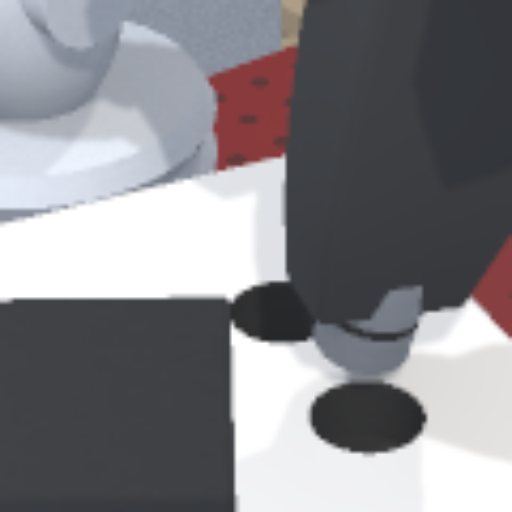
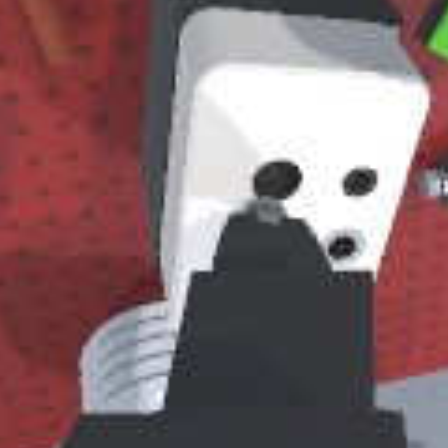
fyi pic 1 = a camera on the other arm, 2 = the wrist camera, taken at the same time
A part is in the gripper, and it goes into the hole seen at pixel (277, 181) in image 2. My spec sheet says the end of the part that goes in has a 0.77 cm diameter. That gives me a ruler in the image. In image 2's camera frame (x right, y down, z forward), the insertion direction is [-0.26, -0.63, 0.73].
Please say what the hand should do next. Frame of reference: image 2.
Tilt the part's rear end 6° right and 10° away from the camera, pivoting on its tip. Move the part 3.8 mm right and 4.0 mm toward the camera. Then guide it straight in.
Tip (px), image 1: (360, 344)
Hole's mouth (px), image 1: (367, 416)
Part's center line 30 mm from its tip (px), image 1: (458, 9)
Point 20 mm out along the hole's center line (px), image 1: (374, 194)
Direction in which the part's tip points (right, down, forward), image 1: [-0.16, 0.77, 0.62]
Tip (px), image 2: (264, 214)
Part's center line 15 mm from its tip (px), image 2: (268, 263)
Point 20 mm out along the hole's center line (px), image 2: (302, 257)
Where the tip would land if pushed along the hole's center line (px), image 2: (261, 204)
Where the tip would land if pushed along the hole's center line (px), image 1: (359, 373)
